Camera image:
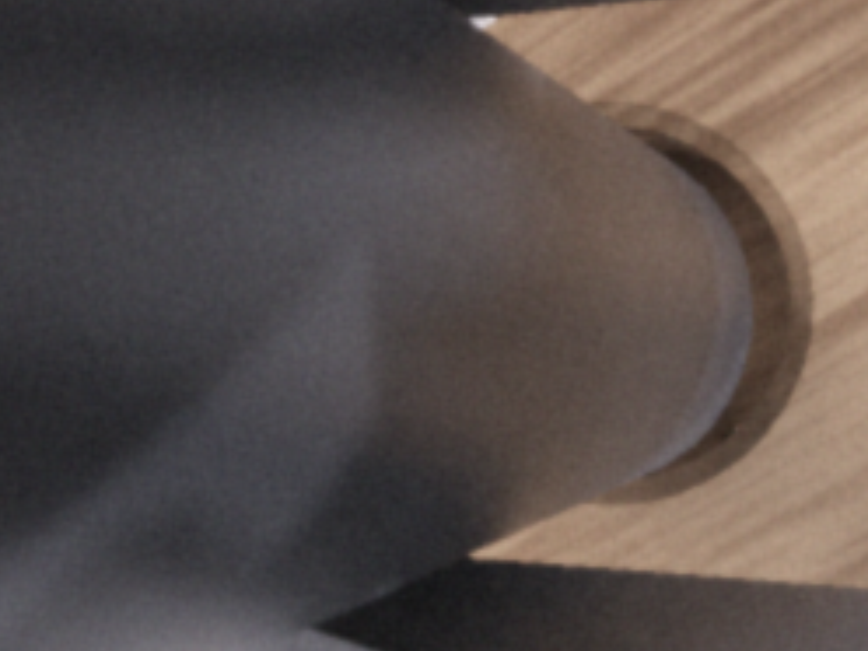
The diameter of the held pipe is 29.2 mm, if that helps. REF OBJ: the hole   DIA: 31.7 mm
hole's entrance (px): [603, 303]
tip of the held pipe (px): [570, 311]
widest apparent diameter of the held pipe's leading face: 354 px
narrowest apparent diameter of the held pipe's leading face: 348 px
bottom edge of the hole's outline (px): [603, 482]
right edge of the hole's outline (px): [788, 304]
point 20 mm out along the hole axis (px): [559, 306]
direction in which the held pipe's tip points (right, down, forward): [0.34, 0.04, 0.94]
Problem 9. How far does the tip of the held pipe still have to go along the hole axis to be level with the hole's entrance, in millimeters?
Unclear from nearly end-on: about 0 to 14 mm. A look from the side would settle it.
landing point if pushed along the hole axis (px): [592, 309]
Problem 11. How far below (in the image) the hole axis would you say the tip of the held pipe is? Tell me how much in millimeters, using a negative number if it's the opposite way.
0
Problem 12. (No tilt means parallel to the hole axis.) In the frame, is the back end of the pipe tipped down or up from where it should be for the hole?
up
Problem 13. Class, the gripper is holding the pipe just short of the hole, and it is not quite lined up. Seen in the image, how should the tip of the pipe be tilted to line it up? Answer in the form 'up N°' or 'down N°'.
up 2°
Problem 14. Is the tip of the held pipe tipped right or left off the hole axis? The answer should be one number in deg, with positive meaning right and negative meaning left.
1
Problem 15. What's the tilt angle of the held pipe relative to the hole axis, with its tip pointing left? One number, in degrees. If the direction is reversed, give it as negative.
-1
